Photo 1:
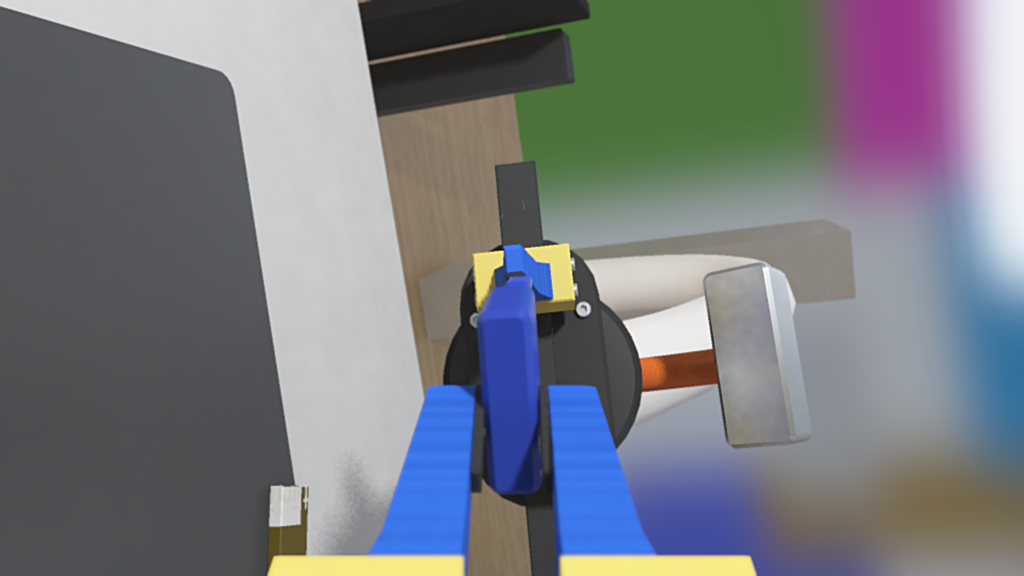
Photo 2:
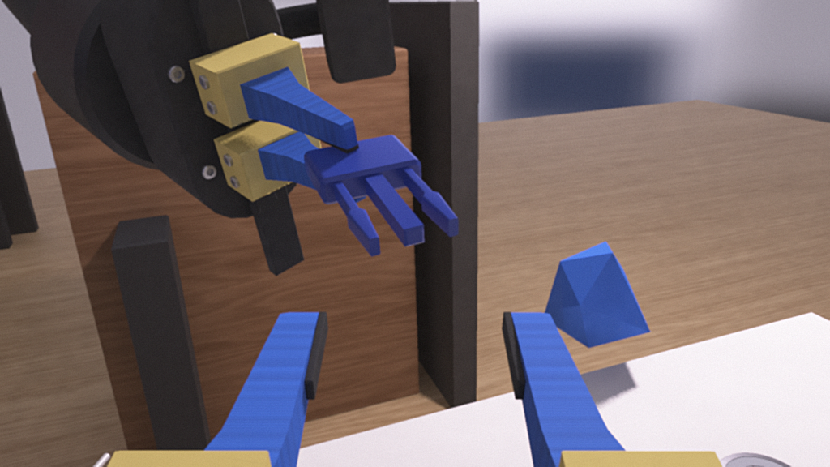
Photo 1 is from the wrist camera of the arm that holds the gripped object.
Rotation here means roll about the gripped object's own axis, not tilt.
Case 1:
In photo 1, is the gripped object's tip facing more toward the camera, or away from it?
away
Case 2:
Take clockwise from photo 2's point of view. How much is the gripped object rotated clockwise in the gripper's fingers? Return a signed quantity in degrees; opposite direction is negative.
+3.9
